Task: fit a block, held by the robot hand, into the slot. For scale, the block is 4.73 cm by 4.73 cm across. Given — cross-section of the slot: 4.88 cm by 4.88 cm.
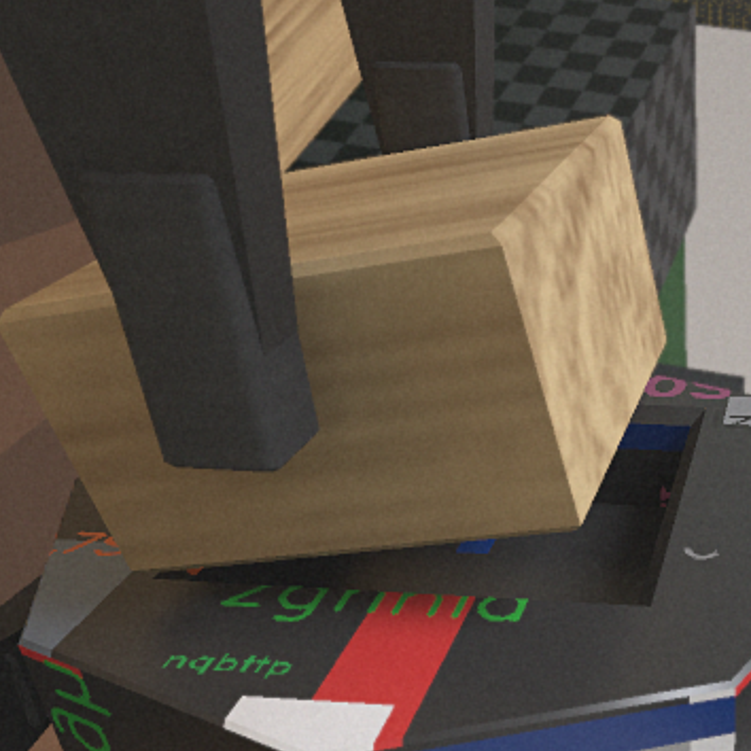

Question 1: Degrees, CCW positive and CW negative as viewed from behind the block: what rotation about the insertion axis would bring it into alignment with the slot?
2°
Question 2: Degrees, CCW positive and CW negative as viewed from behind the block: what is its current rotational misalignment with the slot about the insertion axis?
-2°
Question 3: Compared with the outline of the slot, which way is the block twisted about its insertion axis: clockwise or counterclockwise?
It's twisted clockwise.
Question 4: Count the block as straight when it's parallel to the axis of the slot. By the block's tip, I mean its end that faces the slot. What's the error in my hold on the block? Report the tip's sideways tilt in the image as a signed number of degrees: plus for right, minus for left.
10°
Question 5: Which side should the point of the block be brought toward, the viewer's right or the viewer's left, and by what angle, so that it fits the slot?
The viewer's left, 10°
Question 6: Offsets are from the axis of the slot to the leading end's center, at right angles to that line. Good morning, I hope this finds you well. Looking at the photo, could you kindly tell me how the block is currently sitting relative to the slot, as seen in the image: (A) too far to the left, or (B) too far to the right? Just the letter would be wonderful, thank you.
A
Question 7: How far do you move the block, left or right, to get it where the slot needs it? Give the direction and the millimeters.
3.8 mm right
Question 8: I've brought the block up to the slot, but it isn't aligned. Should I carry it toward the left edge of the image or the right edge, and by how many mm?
The right edge, 3.8 mm
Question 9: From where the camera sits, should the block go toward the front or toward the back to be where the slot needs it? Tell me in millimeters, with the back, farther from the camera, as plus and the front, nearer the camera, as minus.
+7.1 mm
